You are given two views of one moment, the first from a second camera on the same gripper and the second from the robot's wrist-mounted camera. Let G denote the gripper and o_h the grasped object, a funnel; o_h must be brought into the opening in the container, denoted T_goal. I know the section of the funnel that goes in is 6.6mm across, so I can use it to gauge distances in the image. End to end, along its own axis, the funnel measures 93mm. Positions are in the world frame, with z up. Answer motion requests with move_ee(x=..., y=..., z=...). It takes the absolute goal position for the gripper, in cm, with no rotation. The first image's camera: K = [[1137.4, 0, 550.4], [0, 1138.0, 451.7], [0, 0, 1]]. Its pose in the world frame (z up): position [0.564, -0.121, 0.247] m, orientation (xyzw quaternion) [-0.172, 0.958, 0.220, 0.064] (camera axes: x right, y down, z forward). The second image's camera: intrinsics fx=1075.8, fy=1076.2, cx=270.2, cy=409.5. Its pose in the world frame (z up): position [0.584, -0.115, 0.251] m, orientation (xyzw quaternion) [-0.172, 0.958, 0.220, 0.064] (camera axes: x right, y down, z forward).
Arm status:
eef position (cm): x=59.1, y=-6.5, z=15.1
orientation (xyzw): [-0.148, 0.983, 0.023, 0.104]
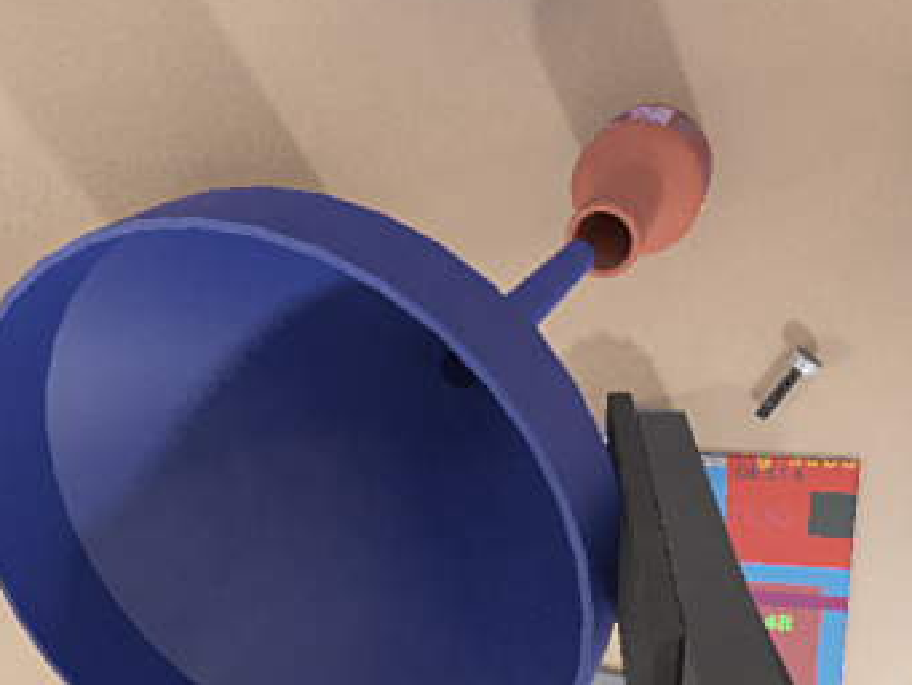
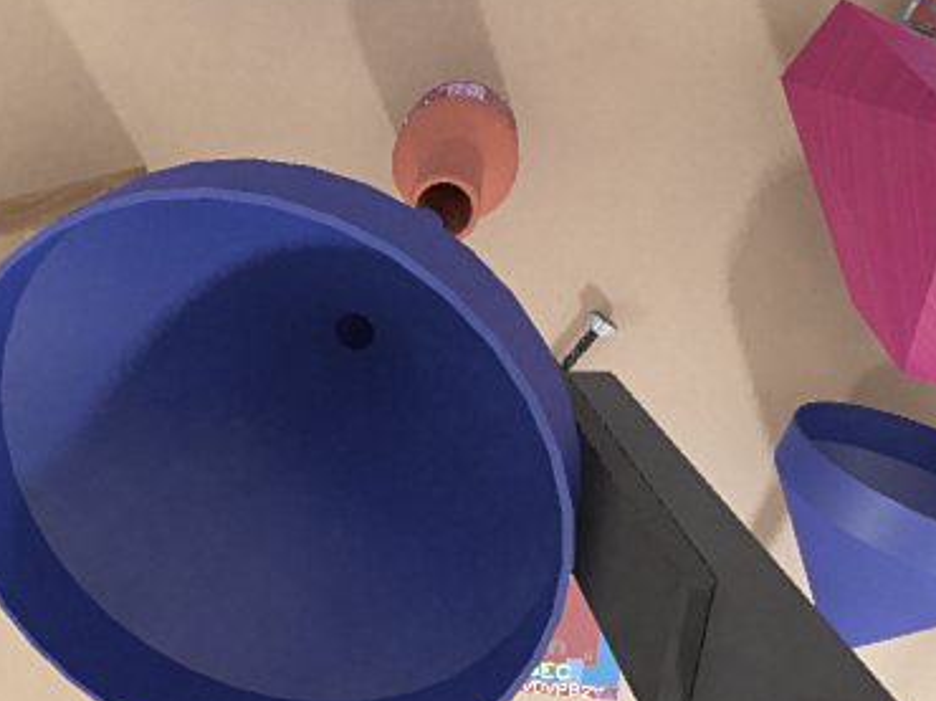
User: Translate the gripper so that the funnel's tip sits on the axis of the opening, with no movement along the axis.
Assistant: move_ee(x=58.9, y=-6.6, z=15.1)
